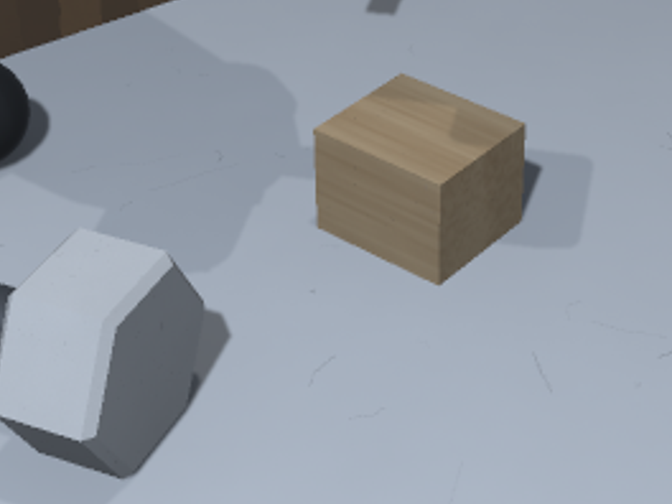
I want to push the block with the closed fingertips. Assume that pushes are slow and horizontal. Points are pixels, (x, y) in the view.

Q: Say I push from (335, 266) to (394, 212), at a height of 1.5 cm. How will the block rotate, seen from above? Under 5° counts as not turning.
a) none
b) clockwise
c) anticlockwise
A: a
